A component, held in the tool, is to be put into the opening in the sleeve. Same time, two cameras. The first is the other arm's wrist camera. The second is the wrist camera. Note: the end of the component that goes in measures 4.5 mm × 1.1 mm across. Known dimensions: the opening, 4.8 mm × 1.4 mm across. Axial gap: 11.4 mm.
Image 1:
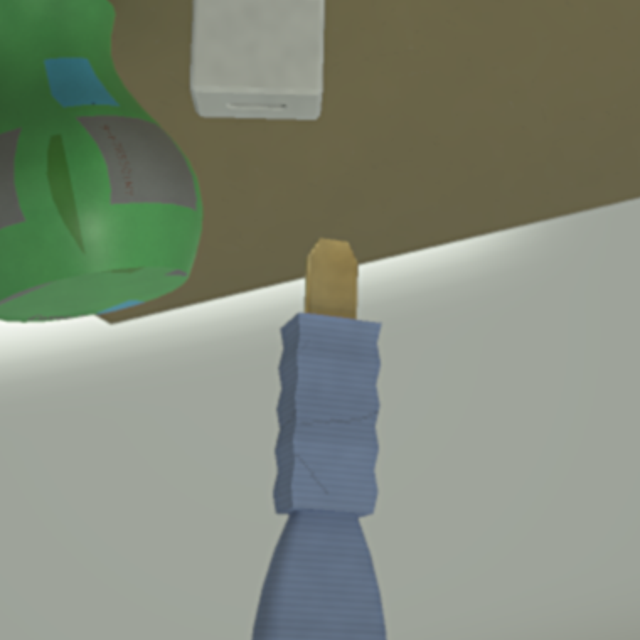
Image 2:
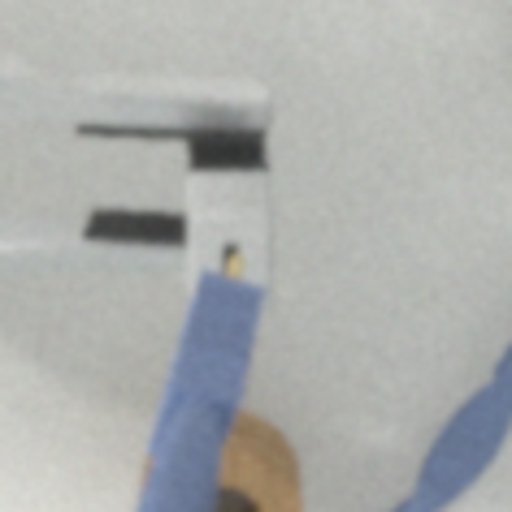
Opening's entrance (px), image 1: [256, 106]
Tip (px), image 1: [333, 241]
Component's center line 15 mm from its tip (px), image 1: [327, 418]
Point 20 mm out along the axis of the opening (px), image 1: [249, 341]
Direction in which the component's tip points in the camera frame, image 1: [0.04, -0.96, 0.27]
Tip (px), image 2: [234, 266]
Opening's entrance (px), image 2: [231, 268]
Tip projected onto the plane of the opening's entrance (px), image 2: [230, 201]
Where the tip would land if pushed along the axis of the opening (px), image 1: [336, 108]
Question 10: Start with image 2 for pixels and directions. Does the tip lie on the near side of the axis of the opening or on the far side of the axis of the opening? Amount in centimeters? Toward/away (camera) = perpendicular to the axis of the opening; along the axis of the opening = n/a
0.67 cm to the near side
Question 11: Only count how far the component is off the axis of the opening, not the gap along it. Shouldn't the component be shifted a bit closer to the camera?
No
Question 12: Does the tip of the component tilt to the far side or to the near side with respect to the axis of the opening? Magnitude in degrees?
1 deg to the near side
